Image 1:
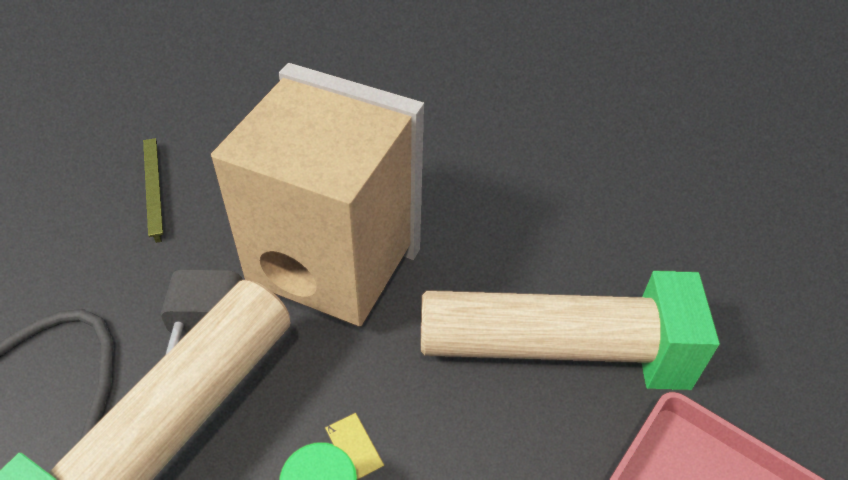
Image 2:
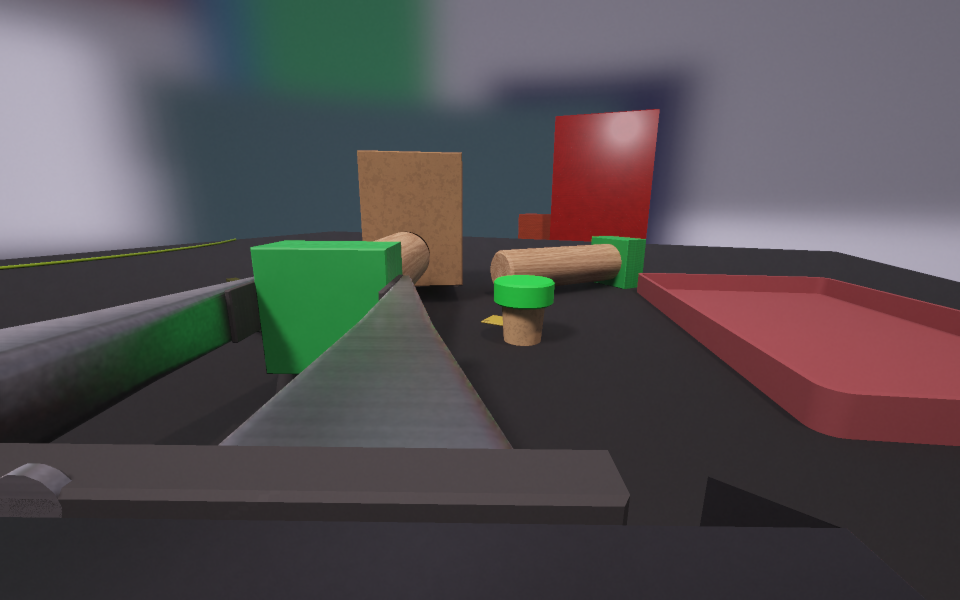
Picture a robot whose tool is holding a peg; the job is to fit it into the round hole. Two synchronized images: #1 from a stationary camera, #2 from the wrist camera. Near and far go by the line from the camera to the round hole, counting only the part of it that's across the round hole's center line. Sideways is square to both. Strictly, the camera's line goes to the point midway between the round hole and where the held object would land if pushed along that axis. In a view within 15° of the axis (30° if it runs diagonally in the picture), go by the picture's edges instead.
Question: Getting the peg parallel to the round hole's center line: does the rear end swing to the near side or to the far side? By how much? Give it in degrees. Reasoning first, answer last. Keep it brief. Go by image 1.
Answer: Tip at (266, 302)
50 mm back along its center line: (188, 385)
If it were straight, that would be at (201, 392)
The difference has a component of 2.7 px to the far side
At about 0.8 px/mm, that's 2.7 / 0.8 = 3.4 mm
Its rear end leans asin(3.4 / 50) = 4° that way, so its tip points to the near side
So: 4° to the near side
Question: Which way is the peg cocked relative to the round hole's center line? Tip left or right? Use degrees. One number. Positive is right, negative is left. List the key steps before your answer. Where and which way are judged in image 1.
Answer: Tip at (266, 302)
50 mm back along its center line: (188, 385)
If it were straight, that would be at (201, 392)
The difference has a component of 15.1 px left
At about 2.44 px/mm, that's 15.1 / 2.44 = 6.2 mm
Its rear end leans asin(6.2 / 50) = 7° that way, so its tip points right
So: +7
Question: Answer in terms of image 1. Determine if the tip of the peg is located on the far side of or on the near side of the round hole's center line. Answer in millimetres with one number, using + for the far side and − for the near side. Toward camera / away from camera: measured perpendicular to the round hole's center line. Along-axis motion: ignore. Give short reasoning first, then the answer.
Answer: Tip at (266, 302), round hole at (287, 274)
Gap along the axis ≈ 18.8 mm
Pushed straight in, it lands at (287, 272)
Its miss has a component of 1.3 px to the near side
Scale that way ≈ 1.05 px/mm
Offset = 1.3 / 1.05 = 1.2 mm
So: -1.2
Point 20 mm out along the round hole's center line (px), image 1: (265, 305)
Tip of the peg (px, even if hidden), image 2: (405, 256)
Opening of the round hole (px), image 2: (406, 254)
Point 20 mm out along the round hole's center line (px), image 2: (405, 259)
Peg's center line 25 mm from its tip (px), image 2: (397, 262)
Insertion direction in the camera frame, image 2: [-0.13, -0.23, 0.96]
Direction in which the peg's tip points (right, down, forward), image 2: [0.01, -0.24, 0.97]
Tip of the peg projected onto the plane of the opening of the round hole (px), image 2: (406, 252)
